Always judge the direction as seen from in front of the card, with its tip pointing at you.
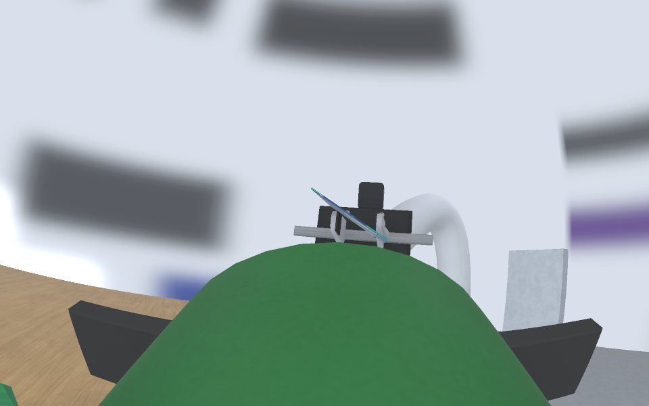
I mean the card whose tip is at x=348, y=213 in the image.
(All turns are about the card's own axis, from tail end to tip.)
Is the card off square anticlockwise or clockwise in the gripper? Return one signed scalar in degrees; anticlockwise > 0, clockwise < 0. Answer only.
-30
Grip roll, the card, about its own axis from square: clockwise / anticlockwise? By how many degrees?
30 deg clockwise
